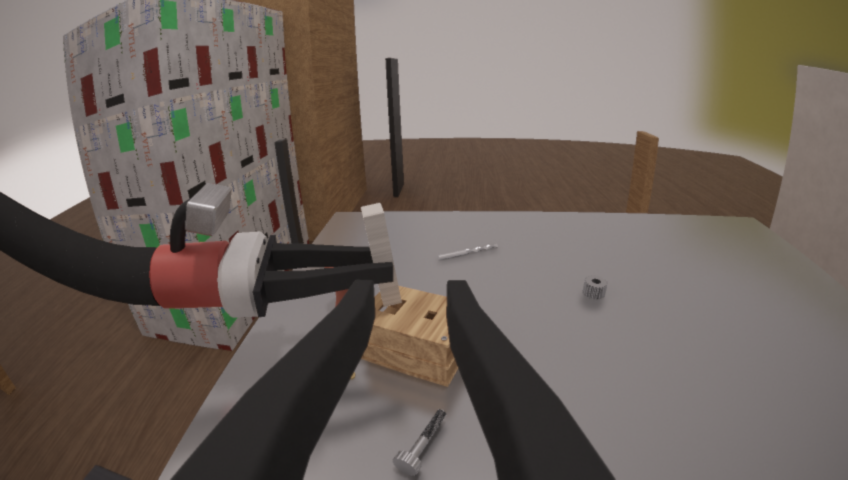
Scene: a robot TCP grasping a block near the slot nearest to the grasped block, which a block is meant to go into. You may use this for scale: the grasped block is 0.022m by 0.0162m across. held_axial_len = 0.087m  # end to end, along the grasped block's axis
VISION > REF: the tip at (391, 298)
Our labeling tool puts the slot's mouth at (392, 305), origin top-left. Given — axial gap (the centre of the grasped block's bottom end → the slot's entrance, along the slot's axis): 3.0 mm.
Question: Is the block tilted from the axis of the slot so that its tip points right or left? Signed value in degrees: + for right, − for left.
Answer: +5.8
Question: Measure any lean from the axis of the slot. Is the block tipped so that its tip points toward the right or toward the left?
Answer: Its tip points toward the right.
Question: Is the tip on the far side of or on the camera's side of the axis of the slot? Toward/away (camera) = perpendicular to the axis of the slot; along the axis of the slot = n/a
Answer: far side
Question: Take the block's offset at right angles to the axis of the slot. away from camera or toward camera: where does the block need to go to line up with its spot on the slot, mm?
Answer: toward camera, 6.4 mm
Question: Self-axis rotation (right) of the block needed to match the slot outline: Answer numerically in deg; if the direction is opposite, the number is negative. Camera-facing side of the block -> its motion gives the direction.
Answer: -38.2
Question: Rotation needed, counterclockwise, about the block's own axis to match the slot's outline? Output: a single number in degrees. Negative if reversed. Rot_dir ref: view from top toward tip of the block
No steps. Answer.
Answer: -38.2
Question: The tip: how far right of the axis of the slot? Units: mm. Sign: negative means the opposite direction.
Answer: -0.7
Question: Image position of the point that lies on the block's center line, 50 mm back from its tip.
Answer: (380, 249)
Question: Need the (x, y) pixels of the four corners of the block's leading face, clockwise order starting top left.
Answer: (381, 294), (397, 290), (401, 303), (384, 306)
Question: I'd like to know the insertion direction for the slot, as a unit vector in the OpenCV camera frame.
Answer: [0.03, 0.90, 0.43]
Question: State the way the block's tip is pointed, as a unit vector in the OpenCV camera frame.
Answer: [0.13, 0.88, 0.45]
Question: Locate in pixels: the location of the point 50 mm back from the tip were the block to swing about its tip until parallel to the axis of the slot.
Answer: (386, 248)
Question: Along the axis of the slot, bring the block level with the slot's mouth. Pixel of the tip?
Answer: (391, 301)
